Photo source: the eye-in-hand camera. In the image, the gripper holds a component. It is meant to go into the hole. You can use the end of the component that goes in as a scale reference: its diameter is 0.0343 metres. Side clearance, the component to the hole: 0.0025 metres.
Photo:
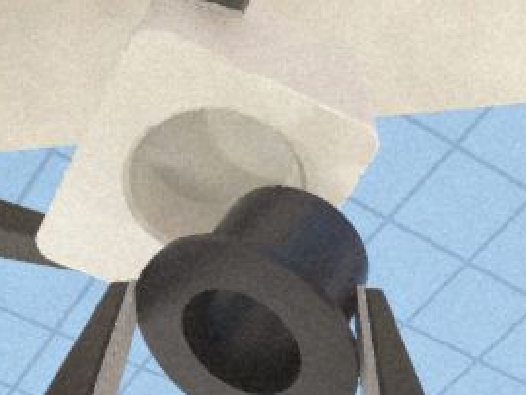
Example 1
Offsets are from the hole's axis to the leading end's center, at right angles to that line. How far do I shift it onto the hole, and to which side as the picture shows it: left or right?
19 mm to the left

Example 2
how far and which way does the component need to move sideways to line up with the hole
19 mm left

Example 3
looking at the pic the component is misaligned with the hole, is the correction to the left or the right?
to the left

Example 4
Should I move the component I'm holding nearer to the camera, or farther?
I should move it nearer.

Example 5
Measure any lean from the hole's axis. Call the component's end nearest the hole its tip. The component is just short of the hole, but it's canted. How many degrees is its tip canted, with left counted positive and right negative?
-22°

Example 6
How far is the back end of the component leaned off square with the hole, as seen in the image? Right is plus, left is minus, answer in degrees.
-22°
